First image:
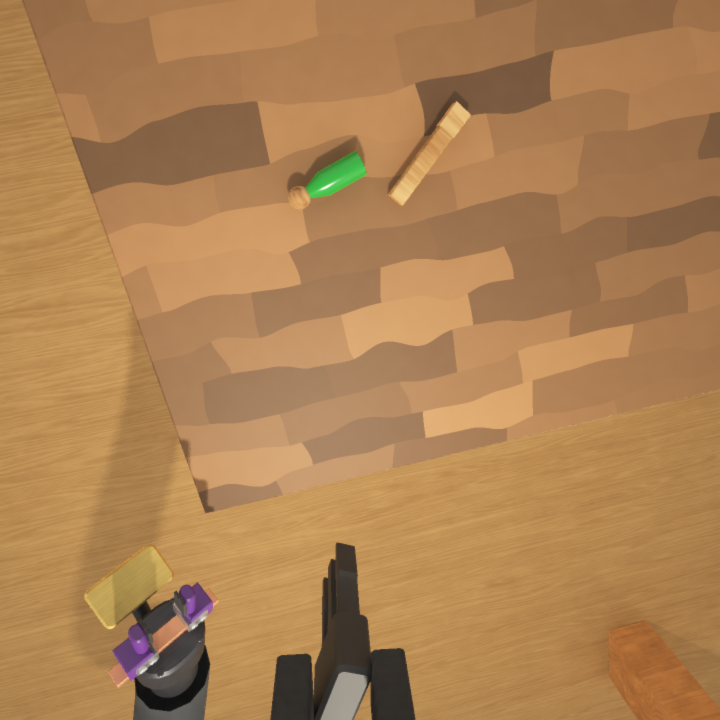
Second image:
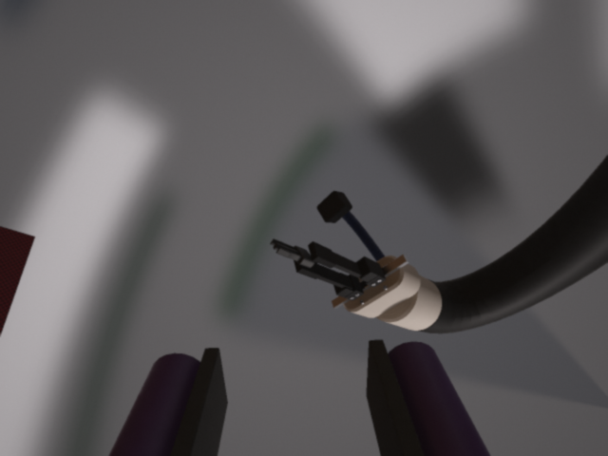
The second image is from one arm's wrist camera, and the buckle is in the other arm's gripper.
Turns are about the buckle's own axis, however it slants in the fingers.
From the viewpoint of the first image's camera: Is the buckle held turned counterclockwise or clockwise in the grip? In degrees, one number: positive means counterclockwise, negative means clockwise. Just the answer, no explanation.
-18.2

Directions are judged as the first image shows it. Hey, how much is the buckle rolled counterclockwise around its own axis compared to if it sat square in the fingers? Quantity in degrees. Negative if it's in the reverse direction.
-18.2

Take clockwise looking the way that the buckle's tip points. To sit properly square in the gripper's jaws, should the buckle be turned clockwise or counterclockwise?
counterclockwise

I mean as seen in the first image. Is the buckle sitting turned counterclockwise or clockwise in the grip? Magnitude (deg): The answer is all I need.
18.2 deg clockwise

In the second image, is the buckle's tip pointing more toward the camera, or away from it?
toward
